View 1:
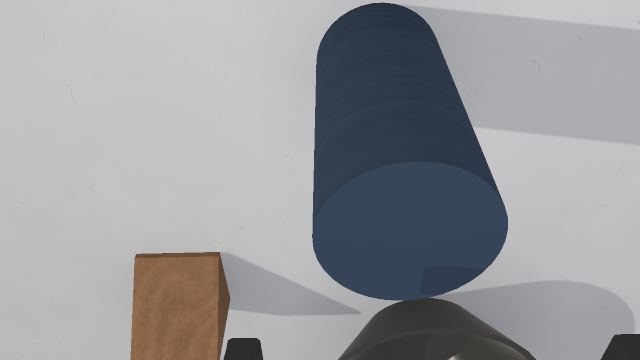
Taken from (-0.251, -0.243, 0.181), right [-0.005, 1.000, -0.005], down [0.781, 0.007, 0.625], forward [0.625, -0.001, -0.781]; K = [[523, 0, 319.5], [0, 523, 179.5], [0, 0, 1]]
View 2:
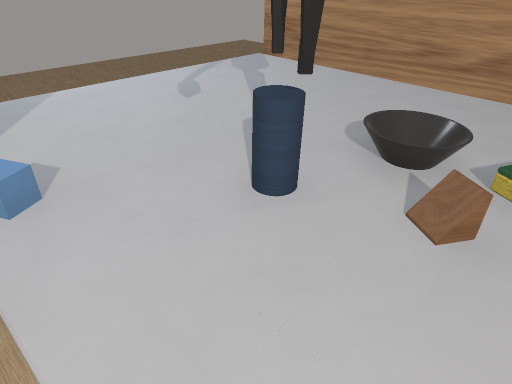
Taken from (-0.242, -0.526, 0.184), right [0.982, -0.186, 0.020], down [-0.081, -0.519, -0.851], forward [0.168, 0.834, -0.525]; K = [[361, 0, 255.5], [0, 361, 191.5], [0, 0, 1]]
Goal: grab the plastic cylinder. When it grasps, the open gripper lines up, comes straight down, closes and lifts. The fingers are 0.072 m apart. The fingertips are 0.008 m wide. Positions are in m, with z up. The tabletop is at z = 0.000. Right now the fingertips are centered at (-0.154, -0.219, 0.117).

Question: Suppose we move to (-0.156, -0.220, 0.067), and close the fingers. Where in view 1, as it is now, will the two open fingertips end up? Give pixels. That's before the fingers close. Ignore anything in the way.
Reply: (276, 192) and (530, 188)

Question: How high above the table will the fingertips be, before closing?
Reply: 0.067 m

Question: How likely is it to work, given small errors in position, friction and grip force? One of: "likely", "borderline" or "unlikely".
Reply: likely

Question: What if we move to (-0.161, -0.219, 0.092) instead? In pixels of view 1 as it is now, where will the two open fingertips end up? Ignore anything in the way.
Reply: (270, 240) and (570, 236)

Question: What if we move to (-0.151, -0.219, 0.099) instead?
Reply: (270, 293) and (568, 289)

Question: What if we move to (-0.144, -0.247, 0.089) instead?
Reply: (168, 278) and (438, 274)

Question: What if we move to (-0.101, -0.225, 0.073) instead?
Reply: (266, 326) and (477, 323)

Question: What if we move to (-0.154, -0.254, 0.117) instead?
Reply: (95, 350) and (435, 346)

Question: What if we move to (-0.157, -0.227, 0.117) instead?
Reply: (221, 342) and (569, 338)
